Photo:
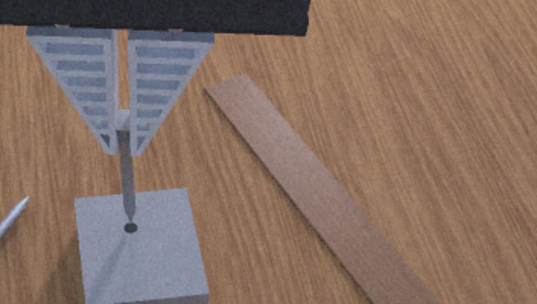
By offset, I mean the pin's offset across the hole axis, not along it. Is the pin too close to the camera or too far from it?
Too far
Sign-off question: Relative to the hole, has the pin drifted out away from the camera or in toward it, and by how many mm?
Out away from the camera, 1.3 mm
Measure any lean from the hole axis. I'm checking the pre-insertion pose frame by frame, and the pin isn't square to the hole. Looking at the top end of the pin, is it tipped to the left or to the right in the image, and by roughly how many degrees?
To the left, about 3°
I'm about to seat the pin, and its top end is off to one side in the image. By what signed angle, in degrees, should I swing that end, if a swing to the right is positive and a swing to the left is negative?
3°
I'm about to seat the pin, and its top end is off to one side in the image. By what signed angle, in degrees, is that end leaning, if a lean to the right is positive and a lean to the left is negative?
-3°
